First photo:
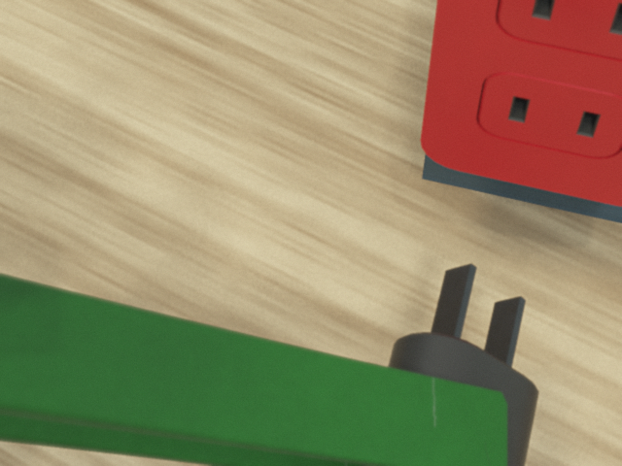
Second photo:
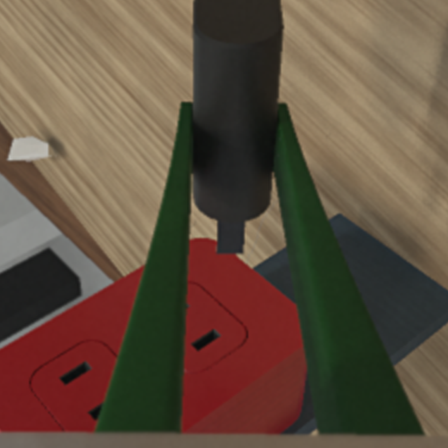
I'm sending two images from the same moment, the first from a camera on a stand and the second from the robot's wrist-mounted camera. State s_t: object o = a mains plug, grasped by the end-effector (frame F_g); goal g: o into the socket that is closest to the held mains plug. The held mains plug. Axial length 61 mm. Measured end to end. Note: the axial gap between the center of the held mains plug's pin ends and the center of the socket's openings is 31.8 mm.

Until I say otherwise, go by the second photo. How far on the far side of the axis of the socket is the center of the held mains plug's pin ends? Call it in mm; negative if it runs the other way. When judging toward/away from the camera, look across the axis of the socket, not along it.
+1.5

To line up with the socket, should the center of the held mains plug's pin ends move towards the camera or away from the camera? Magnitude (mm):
1.5 mm towards

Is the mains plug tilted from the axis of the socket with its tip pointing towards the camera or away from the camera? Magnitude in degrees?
0°

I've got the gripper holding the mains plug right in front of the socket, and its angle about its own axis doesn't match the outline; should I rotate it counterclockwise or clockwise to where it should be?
Rotate it 40° counterclockwise.

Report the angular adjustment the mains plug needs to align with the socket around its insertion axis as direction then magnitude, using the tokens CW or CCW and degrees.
CCW 40

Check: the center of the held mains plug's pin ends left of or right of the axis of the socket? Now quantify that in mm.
9.5 mm right

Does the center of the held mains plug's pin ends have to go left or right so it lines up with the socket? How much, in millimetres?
9.5 mm left
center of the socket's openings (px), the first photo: (553, 117)
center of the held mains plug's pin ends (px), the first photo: (486, 283)
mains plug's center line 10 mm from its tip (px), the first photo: (474, 334)
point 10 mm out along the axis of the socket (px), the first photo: (543, 163)
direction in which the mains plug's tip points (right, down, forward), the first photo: [0.26, -0.86, 0.44]
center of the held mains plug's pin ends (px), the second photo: (229, 233)
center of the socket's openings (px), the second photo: (190, 324)
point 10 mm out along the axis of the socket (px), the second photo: (190, 299)
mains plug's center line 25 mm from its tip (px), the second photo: (232, 152)
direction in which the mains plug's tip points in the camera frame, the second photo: [-0.01, 0.79, 0.61]
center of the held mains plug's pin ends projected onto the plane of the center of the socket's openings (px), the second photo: (226, 321)
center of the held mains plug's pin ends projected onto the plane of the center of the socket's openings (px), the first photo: (519, 134)
